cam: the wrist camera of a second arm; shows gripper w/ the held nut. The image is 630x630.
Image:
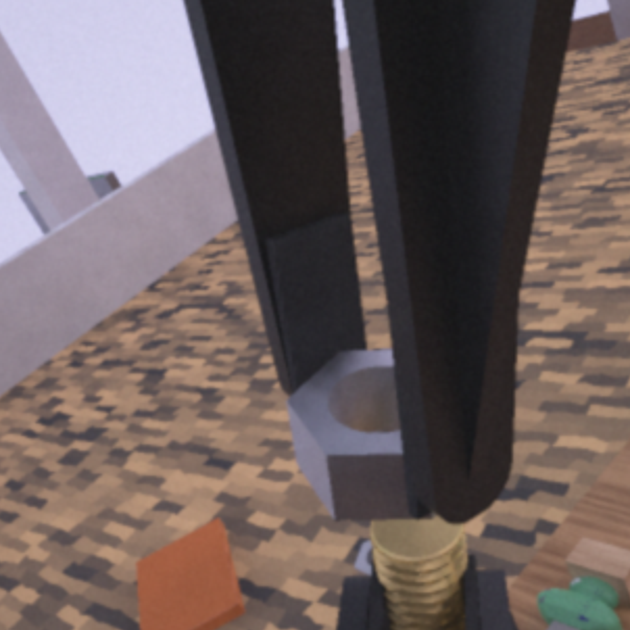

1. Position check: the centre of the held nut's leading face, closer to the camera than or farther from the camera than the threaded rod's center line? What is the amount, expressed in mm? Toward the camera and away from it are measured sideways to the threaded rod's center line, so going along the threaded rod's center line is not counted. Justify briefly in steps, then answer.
Leading end at [386, 463], threaded rod at [416, 524]
Gap along the axis ≈ 9.2 mm
Pushed straight on, it lands at [392, 505]
Its miss has a component of 21.8 px farther from the camera
Scale that way ≈ 4.18 px/mm
Offset = 21.8 / 4.18 = 5.2 mm
Answer: 5.2 mm farther

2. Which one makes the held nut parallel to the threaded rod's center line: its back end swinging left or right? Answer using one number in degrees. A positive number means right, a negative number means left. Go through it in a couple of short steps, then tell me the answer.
Leading end at [386, 463]
10 mm back along its center line: [382, 415]
If it were straight, that would be at [380, 413]
The difference has a component of 2.3 px right
At about 6.38 px/mm, that's 2.3 / 6.38 = 0.4 mm
Its back end leans asin(0.4 / 10) = 2° that way, so its leading end points left
Answer: -2

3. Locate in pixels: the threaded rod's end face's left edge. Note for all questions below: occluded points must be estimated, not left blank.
[372, 529]

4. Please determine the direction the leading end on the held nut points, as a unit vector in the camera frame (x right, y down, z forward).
[0.06, 0.82, 0.57]

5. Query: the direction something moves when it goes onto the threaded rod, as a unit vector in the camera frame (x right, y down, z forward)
[0.10, 0.85, 0.52]

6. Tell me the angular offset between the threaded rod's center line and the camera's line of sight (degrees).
46

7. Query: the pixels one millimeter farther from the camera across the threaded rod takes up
4.3

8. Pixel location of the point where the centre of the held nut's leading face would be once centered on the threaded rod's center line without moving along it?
[411, 481]
